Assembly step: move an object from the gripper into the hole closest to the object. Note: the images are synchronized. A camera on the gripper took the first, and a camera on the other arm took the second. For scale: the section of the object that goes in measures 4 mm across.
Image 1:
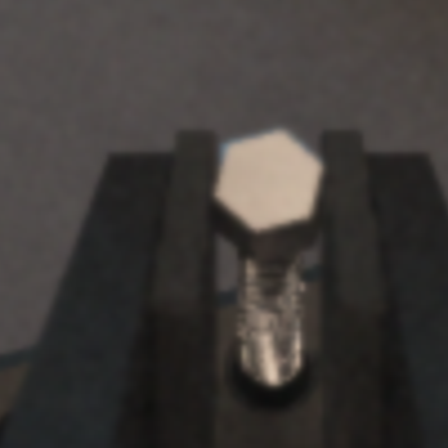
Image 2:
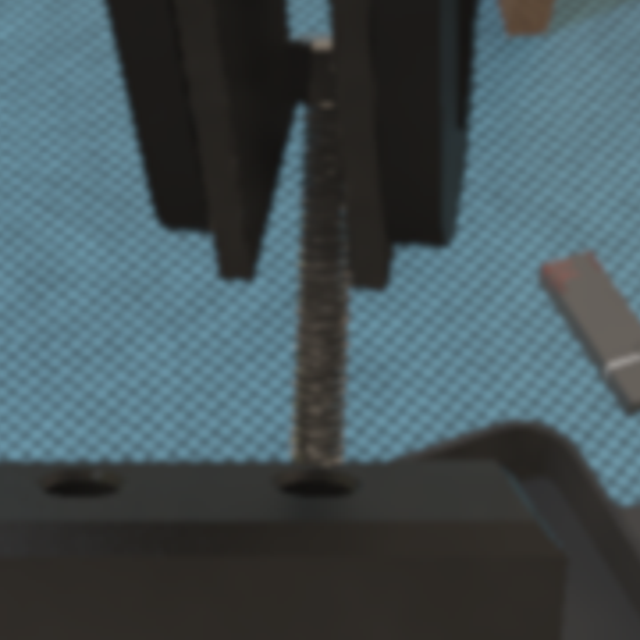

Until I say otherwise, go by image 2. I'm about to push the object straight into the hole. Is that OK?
Yes. It's lined up and straight, so push it straight in.
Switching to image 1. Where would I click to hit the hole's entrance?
[272, 368]
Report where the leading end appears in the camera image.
[271, 357]
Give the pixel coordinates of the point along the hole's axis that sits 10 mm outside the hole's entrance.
[271, 314]
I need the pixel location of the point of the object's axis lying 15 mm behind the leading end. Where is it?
[270, 272]
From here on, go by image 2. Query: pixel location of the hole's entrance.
[316, 483]
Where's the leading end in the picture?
[316, 459]
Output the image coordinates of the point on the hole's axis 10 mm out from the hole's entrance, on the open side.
[321, 346]
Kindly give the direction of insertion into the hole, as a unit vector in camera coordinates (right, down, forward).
[0.00, 0.95, 0.31]
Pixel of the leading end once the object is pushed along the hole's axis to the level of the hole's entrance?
[315, 482]
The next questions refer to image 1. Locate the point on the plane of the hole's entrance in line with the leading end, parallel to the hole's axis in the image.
[271, 366]
